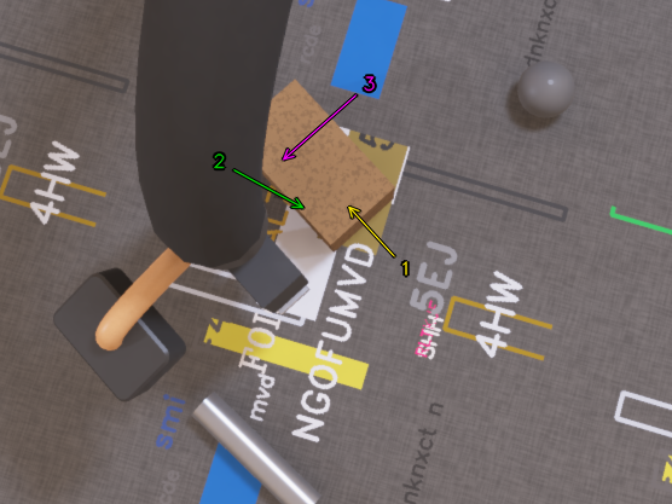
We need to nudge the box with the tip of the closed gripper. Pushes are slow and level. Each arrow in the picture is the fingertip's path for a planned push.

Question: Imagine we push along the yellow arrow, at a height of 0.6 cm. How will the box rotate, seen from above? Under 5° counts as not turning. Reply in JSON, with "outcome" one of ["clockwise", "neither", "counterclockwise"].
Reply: {"outcome": "neither"}
